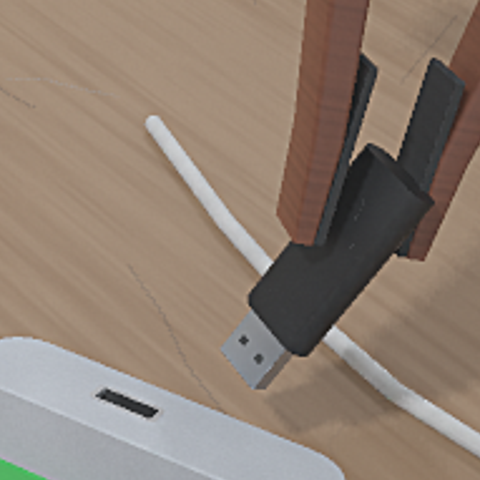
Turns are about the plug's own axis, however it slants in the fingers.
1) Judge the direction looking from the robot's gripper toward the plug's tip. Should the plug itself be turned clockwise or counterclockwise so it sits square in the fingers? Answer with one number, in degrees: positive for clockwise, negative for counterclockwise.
30
